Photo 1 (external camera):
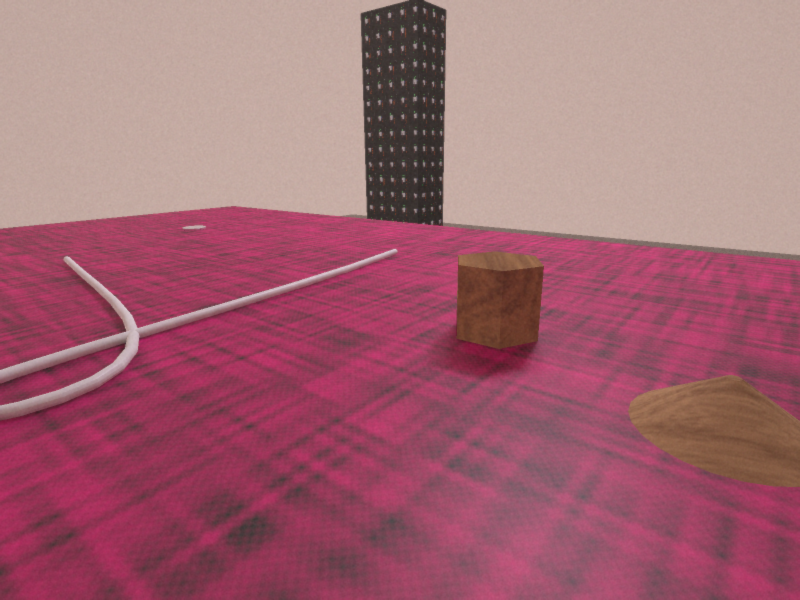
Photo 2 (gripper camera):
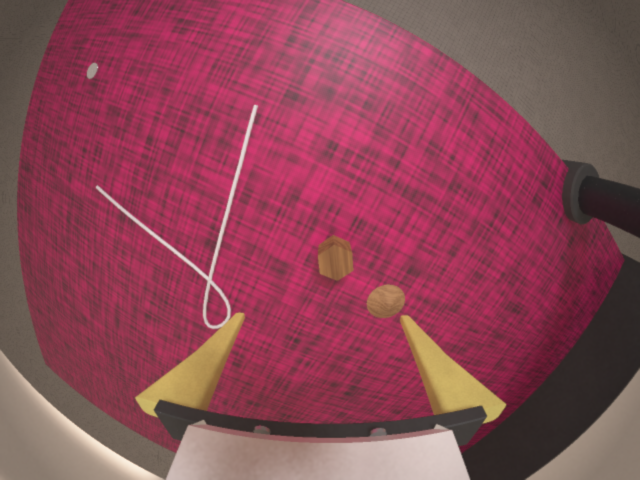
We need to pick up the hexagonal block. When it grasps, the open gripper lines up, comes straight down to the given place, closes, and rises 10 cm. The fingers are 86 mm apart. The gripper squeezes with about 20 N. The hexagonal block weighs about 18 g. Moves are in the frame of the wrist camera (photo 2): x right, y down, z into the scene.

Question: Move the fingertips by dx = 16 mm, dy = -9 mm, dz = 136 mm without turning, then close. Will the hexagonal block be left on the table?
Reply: Yes

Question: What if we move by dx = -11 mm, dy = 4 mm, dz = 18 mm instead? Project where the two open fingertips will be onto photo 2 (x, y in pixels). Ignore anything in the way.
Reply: (235, 312) and (373, 316)

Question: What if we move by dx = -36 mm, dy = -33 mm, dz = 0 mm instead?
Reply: (184, 256) and (335, 260)

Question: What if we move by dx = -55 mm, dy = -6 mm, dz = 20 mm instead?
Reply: (176, 292) and (302, 301)

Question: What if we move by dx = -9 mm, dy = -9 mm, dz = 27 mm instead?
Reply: (241, 290) and (374, 293)

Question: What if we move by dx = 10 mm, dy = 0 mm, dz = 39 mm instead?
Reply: (274, 300) and (397, 301)

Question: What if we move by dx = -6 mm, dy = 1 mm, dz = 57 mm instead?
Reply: (257, 296) and (370, 299)

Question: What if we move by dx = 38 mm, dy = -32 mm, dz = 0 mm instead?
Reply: (313, 258) and (463, 259)
